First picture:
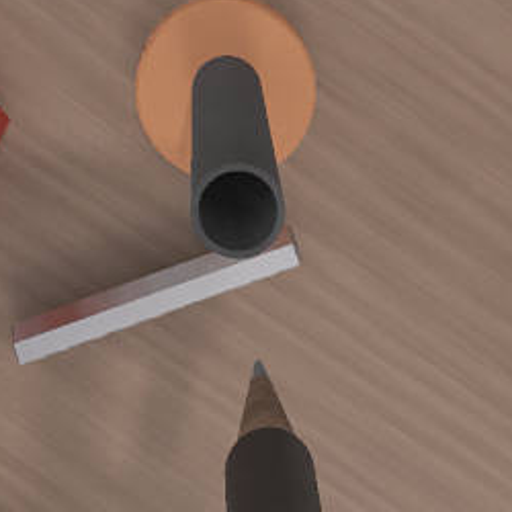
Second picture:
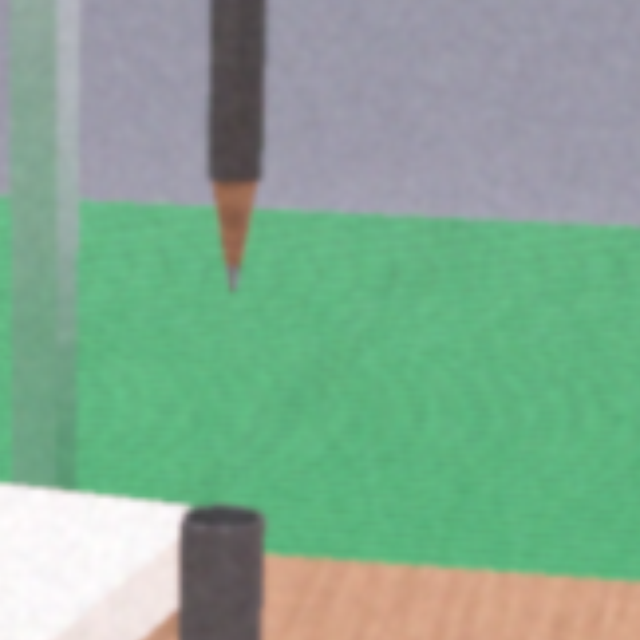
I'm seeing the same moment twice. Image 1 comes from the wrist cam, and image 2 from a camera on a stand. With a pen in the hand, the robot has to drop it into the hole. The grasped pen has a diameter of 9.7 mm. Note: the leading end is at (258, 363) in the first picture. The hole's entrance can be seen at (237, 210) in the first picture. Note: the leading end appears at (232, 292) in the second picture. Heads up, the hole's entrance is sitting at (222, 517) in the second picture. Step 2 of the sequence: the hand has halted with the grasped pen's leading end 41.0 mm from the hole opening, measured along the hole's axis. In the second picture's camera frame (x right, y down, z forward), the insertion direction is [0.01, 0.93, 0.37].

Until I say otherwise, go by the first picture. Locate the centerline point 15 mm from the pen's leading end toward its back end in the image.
(266, 440)
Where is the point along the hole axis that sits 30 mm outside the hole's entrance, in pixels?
(246, 306)
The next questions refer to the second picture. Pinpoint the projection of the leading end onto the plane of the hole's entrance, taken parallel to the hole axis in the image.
(227, 514)
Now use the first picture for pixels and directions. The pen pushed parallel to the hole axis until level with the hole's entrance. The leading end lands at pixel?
(243, 219)
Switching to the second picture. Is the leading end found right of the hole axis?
Yes
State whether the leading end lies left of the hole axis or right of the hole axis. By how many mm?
1 mm right
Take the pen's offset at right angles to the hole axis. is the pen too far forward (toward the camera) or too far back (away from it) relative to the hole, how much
too far back, 1 mm
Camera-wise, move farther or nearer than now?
Nearer
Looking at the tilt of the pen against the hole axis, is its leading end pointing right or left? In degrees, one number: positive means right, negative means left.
0
